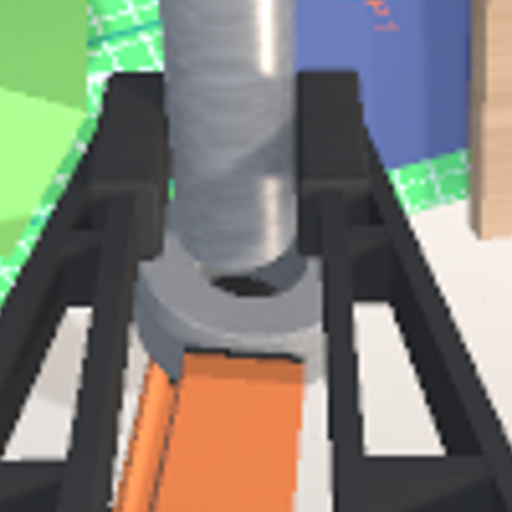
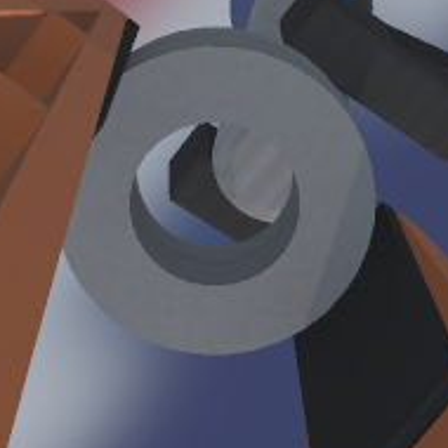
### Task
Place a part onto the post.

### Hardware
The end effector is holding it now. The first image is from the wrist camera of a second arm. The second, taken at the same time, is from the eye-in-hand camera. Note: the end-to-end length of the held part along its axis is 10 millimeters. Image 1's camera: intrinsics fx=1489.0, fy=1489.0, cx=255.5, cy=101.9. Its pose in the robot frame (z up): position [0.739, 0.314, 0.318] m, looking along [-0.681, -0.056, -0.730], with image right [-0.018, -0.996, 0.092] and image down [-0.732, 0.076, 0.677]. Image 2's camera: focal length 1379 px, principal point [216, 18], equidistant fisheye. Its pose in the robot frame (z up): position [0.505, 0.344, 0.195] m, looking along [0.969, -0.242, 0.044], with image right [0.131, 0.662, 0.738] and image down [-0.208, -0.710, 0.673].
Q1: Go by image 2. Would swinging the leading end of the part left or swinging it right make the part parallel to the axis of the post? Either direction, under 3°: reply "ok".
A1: Right
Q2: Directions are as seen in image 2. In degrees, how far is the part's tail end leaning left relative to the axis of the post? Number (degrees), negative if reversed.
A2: -4.1
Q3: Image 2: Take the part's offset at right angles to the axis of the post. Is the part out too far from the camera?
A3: No
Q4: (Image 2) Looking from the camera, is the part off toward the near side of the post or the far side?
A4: Near side
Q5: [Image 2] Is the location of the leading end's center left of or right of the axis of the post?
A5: Left
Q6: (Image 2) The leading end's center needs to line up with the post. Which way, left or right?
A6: Right
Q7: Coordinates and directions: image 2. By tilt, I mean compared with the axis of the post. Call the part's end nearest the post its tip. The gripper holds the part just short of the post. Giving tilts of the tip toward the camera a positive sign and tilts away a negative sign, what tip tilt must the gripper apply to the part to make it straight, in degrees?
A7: +6.9°
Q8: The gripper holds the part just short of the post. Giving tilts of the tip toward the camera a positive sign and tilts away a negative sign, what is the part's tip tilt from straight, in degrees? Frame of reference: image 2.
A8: -6.9°
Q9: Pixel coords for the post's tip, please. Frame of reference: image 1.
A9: [236, 240]
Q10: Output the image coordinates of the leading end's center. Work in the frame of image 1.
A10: [249, 254]
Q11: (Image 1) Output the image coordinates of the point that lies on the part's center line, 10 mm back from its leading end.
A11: [239, 315]
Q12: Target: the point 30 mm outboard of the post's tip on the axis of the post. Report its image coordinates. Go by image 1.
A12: [244, 420]
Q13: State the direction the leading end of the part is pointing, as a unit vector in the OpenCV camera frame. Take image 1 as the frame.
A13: [0.12, -0.77, -0.63]
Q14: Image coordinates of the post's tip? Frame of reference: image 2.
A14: [279, 167]
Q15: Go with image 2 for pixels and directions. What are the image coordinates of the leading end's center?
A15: [215, 172]
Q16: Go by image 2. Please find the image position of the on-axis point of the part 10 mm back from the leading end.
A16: [214, 205]
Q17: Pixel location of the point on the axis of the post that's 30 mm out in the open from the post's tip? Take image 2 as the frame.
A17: [258, 317]
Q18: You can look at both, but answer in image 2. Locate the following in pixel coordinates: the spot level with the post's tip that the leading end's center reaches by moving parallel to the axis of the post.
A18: [223, 141]
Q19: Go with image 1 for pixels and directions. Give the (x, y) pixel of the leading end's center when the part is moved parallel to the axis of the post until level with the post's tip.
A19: [247, 204]
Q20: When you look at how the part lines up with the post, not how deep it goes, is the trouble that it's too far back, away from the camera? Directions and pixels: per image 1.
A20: Yes
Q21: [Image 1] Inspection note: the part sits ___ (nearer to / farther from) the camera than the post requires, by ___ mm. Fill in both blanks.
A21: Farther from, 5.4 mm
